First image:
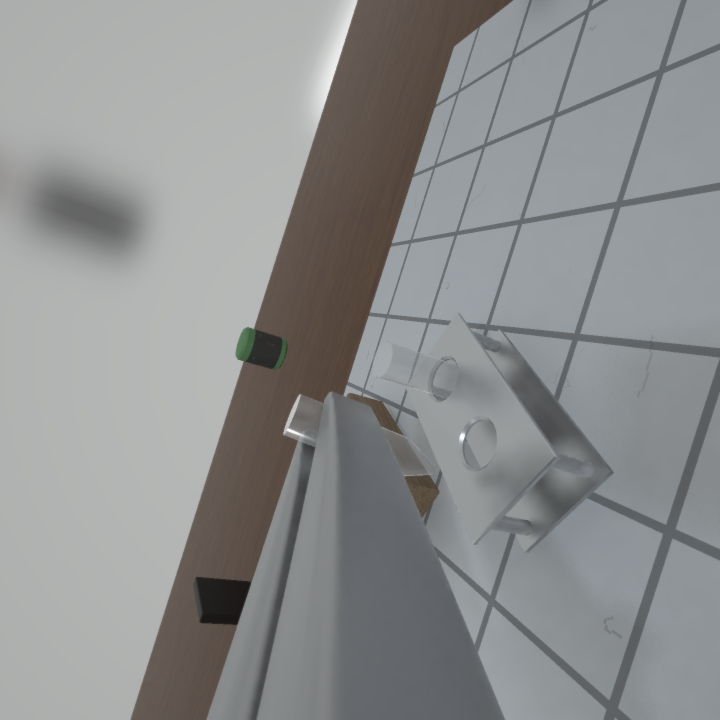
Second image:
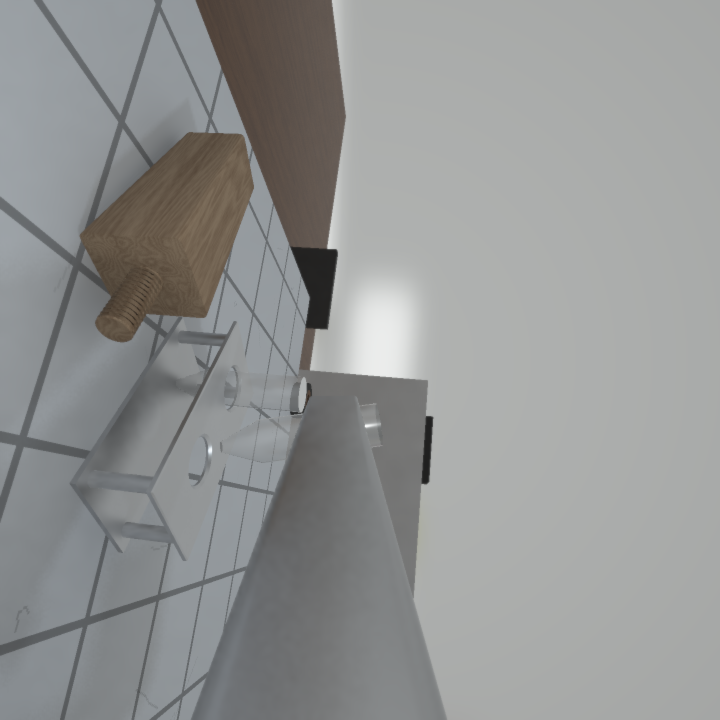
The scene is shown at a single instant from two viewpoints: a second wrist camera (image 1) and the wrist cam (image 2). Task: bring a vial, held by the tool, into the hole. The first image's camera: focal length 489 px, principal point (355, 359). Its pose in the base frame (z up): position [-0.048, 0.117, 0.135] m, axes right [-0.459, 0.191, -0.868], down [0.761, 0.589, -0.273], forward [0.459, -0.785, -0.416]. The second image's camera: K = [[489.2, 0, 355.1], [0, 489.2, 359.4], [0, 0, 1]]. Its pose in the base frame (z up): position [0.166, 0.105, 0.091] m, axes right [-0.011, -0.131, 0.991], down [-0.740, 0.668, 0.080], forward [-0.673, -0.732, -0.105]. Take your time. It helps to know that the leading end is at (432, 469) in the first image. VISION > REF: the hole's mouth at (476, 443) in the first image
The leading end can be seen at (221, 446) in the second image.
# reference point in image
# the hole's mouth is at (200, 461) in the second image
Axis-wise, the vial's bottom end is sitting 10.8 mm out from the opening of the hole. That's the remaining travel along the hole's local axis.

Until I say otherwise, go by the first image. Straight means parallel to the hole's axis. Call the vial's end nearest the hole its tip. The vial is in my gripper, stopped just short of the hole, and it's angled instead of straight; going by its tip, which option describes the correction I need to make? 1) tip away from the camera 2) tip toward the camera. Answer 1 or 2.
1
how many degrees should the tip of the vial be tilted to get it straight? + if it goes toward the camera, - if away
-14°
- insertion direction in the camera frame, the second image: [-0.99, -0.08, 0.10]
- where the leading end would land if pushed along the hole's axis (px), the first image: (457, 475)
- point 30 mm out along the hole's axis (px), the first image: (402, 423)
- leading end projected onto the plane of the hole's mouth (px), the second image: (188, 443)
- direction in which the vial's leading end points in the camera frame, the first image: [0.91, 0.39, 0.17]
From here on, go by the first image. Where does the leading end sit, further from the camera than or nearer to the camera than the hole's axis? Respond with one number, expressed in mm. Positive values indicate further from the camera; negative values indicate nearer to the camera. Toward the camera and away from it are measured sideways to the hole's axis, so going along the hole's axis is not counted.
6.2
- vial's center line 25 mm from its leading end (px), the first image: (364, 442)
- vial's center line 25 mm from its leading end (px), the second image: (300, 435)
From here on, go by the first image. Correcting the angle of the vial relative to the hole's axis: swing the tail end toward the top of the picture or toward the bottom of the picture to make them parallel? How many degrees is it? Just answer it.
8 deg down
